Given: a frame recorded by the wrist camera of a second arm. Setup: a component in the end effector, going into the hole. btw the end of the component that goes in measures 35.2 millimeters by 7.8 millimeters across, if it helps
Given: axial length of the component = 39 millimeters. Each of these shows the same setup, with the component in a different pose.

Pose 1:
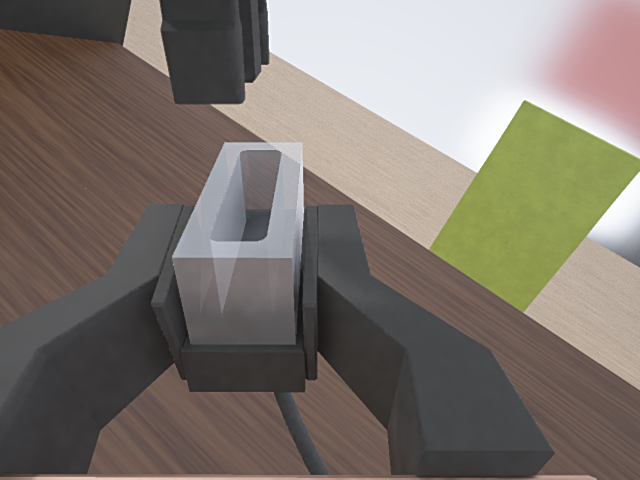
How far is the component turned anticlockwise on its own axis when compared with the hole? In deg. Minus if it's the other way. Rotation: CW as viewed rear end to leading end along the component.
-0.3

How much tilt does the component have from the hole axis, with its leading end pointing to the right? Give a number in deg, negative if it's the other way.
-0.7
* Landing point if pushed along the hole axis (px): [245, 216]

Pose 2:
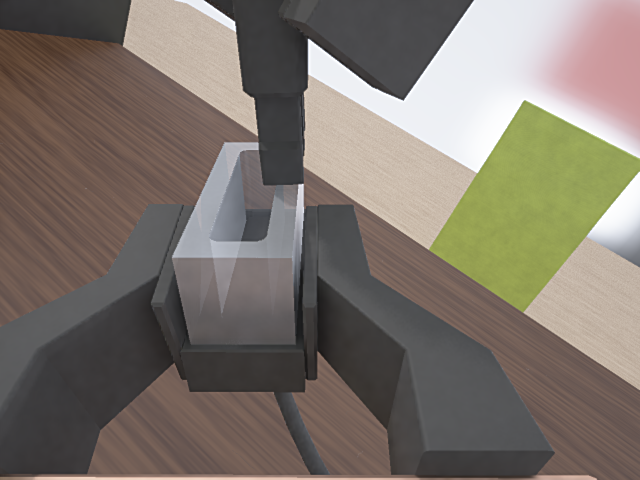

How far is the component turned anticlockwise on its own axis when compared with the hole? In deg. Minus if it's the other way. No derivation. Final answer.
+1.1

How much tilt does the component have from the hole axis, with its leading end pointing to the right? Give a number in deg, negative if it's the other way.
+1.5
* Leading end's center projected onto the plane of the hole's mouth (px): [286, 154]

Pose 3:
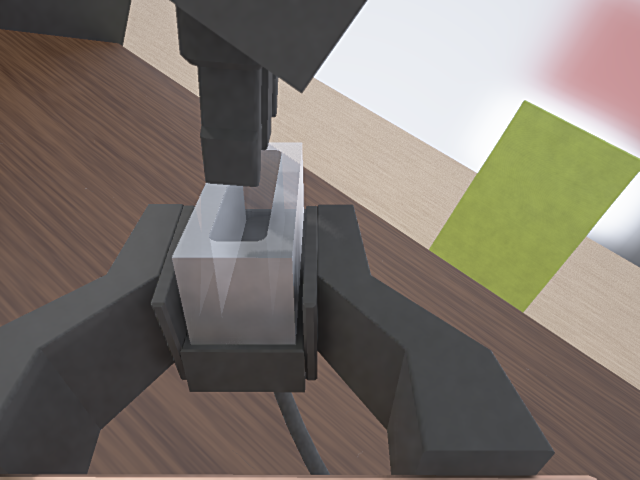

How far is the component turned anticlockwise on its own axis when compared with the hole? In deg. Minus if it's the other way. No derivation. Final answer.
-0.5

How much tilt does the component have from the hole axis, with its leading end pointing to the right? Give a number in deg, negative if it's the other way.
-4.2
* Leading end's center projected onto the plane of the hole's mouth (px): [251, 193]

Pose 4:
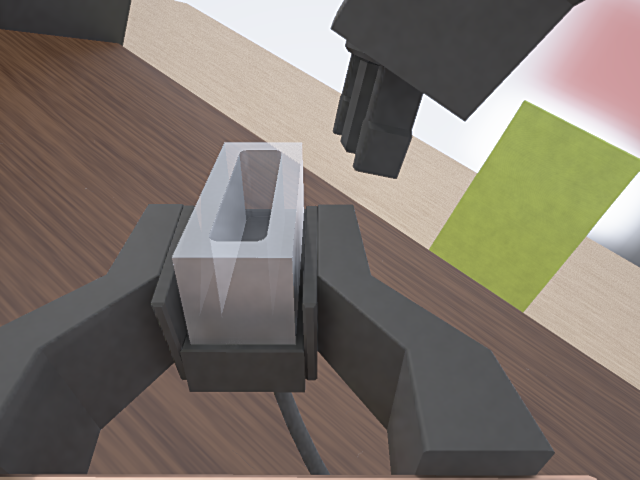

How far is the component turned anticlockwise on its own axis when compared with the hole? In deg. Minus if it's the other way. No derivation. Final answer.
+5.1

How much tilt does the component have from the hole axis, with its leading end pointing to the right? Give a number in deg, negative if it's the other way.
-13.3
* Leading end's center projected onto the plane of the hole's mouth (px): [359, 166]

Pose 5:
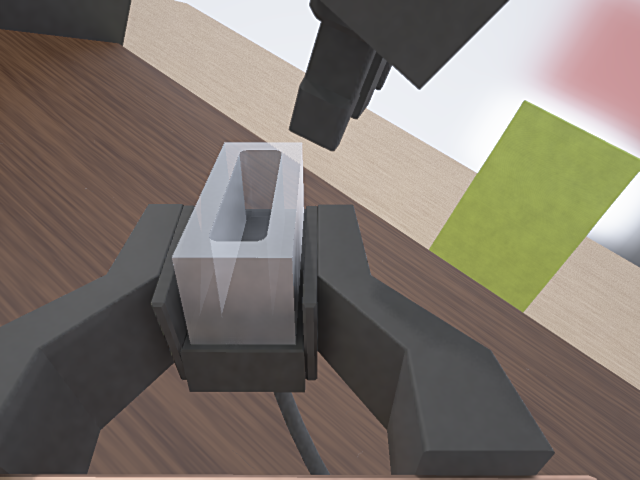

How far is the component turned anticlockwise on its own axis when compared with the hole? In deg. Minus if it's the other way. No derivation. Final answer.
-19.4

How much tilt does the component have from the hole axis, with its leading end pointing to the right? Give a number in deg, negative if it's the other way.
-16.7
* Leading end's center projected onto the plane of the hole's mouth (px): [340, 182]

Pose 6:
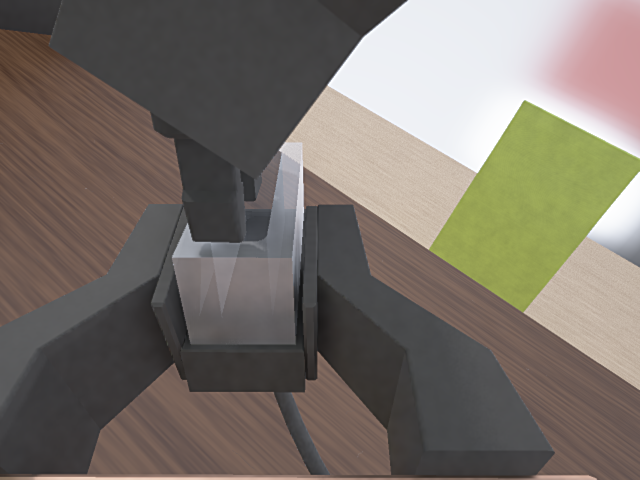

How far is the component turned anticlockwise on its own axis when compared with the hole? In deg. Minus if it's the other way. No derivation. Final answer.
-2.5

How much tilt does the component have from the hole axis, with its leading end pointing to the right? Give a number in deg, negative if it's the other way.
0.0
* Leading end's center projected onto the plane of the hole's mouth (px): [238, 201]
